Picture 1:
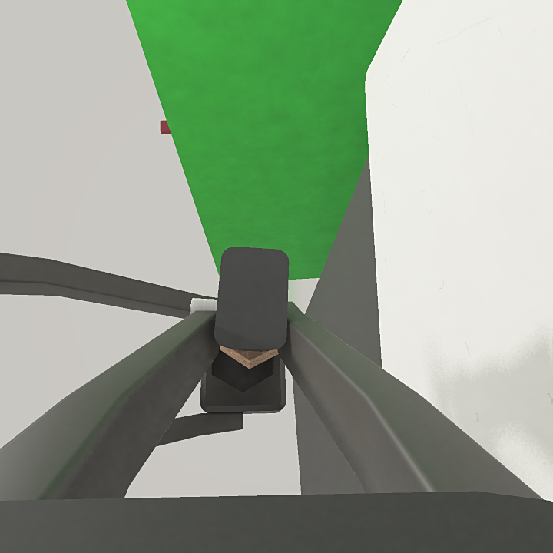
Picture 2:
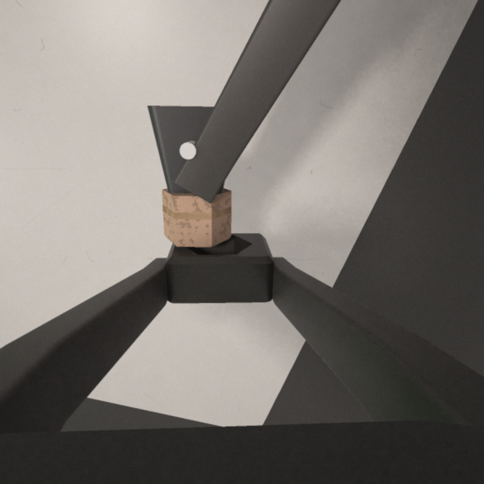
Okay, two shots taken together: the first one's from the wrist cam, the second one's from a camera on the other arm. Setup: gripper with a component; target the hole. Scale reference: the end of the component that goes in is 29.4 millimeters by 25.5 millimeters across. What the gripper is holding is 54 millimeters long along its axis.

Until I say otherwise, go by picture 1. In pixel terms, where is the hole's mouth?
x=243, y=356

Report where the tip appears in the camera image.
x=251, y=335

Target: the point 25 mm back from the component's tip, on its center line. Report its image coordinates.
x=252, y=320

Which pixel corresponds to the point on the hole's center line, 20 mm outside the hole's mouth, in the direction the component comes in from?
x=242, y=346

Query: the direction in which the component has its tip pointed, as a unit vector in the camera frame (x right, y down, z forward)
[-0.06, 0.36, 0.93]

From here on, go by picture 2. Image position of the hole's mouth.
x=217, y=243

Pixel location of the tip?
x=197, y=237

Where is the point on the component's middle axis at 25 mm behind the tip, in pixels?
x=196, y=180

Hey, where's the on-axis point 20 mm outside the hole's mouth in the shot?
x=217, y=198

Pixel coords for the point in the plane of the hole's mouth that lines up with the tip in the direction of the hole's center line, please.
x=197, y=241

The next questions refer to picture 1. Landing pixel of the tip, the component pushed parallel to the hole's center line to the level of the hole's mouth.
x=251, y=336

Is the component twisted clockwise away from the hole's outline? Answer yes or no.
Yes

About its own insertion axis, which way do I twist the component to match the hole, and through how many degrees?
Counterclockwise, through 4.0 degrees.

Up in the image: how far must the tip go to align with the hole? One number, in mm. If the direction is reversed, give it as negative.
-9

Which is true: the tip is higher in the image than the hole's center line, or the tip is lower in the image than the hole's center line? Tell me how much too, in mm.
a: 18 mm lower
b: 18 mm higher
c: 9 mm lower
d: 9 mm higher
d

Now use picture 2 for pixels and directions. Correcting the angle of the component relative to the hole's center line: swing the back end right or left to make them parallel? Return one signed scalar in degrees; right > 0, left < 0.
0.0
